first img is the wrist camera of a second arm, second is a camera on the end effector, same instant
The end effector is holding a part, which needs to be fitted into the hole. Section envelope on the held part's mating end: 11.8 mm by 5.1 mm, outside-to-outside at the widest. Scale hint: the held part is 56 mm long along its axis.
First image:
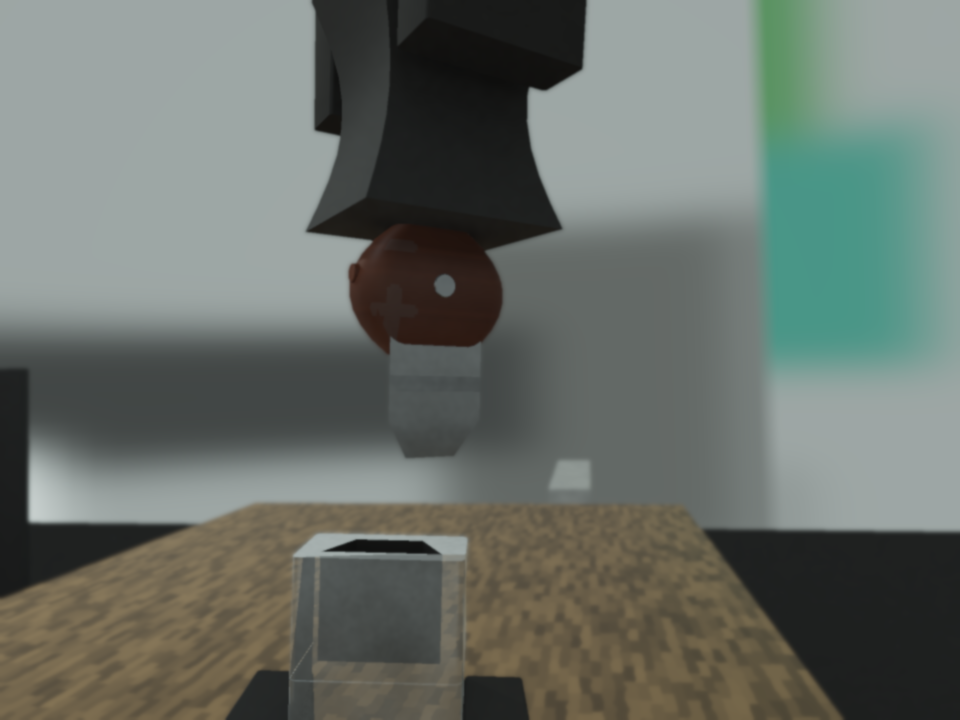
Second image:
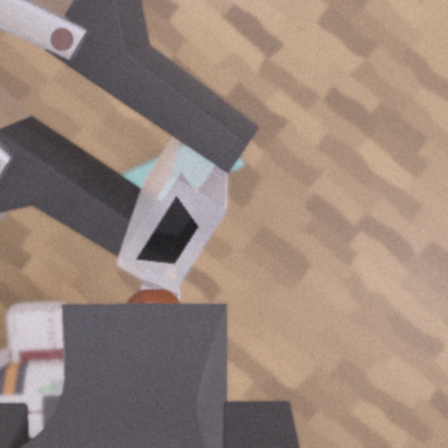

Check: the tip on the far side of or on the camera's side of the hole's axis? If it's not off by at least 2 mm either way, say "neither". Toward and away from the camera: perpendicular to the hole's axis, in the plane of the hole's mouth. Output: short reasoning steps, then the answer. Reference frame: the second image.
The second image: tip at x=166, y=291, hole at x=171, y=236
The first image: tip at x=424, y=456, hole at x=385, y=546
Let g be the gap along the axis, d the offset away from the second image's camera, and s the offset to the right in the second image
s ≈ 0.8 mm
In the second image it looks 8.3 mm out along the axis: 0.41 g + 0.91 d - 0.01 s = 8.3
In the first image it looks 10.3 mm out along the axis: 0.97 g + 0.05 d + 0.23 s = 10.3
Solving: g = 10.2 mm, d = 4.5 mm
Final answer: far side
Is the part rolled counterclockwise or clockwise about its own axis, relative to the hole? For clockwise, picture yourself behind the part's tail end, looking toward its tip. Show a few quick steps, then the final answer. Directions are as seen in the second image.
Across its tip, its midline runs from x=157, y=291 to x=174, y=291
Matched to the hole, that would run from x=158, y=287 to x=173, y=295
So it's rolled about 32° counterclockwise
Final answer: counterclockwise
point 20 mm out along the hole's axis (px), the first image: x=390, y=371
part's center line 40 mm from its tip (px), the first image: x=432, y=121
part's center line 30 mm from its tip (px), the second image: x=142, y=411
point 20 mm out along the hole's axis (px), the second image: x=160, y=293
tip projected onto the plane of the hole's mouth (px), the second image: x=171, y=262
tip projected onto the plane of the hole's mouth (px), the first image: x=422, y=541
